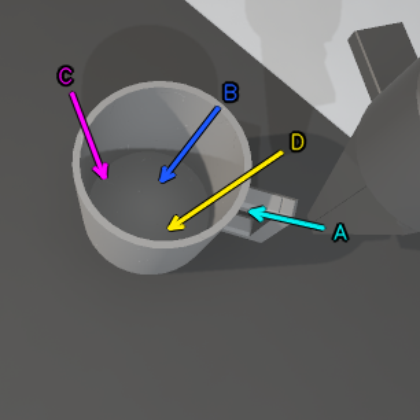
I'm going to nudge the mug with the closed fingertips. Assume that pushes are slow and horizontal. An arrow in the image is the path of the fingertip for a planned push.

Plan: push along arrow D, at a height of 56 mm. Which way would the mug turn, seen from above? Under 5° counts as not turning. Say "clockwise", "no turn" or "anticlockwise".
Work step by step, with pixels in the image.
The push goes from [281, 152] to [170, 228].
In the image, it goes mostly left.
The center of mass is at [162, 195]. Projected to the push's height, it's at [166, 183].
The push's line passes below the center of mass.
Pushing left, below the center of mass, turns it clockwise.
Answer: clockwise
